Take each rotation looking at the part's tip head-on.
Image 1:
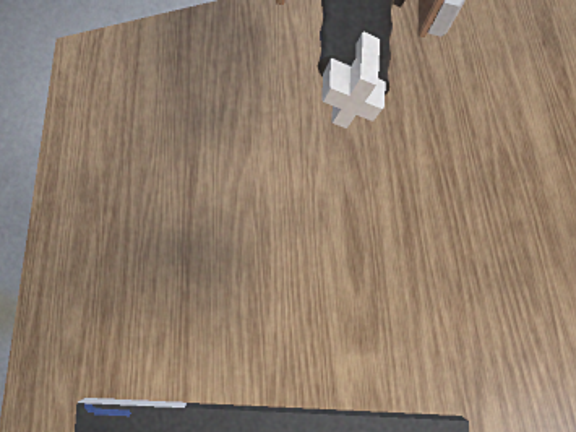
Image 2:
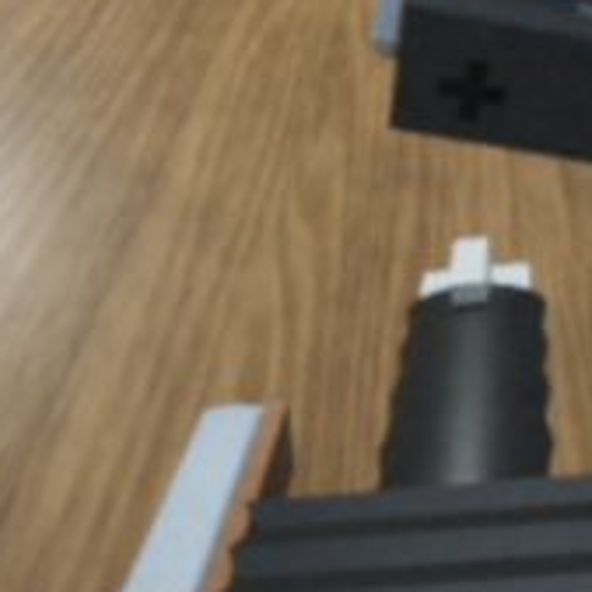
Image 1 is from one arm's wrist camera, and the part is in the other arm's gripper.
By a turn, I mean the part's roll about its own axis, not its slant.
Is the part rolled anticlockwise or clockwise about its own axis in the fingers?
clockwise
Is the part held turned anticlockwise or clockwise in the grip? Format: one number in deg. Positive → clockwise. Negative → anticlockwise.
11
